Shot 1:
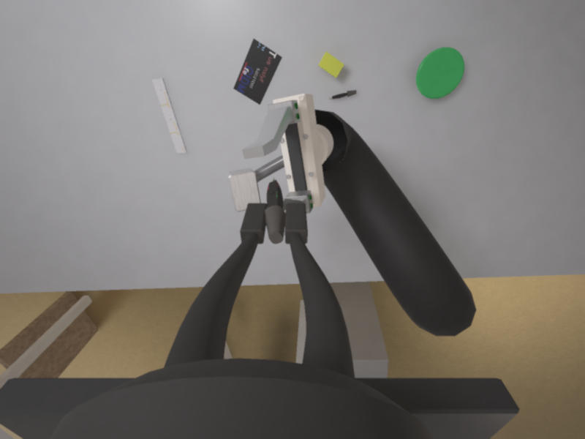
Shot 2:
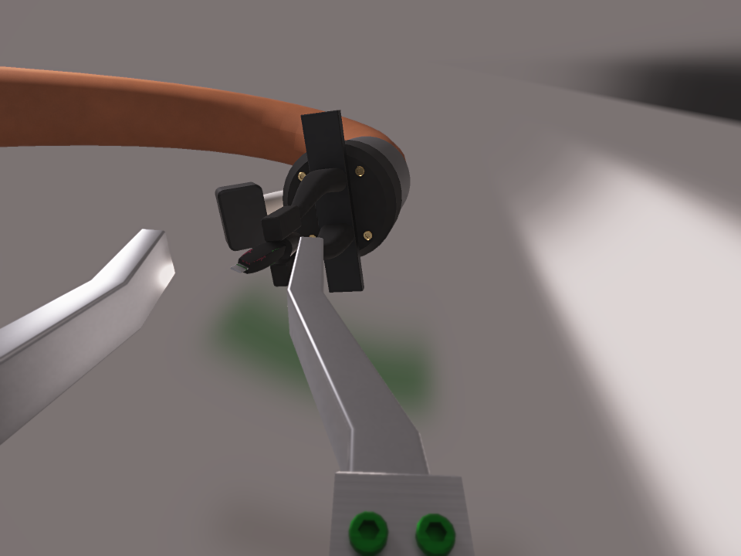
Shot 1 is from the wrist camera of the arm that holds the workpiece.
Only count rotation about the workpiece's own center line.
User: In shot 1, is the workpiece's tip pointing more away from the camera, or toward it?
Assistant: away

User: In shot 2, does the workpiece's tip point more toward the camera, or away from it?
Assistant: toward

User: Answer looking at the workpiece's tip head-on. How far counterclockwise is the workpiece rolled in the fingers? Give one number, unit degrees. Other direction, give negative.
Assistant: -25

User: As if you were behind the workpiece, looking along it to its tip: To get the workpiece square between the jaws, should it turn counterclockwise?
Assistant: no

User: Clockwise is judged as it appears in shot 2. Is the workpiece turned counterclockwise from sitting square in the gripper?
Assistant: no
